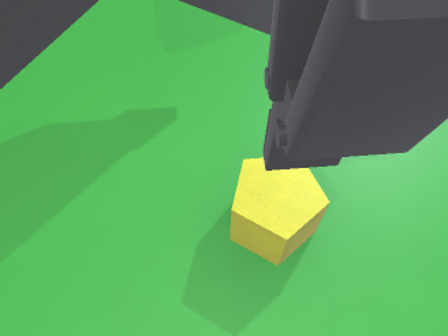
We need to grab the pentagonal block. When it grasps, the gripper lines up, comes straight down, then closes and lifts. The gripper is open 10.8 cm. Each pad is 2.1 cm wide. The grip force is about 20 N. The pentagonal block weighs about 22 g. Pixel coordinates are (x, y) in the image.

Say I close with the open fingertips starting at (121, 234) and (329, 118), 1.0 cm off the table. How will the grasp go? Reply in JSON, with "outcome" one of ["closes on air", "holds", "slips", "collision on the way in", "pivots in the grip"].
{"outcome": "slips"}
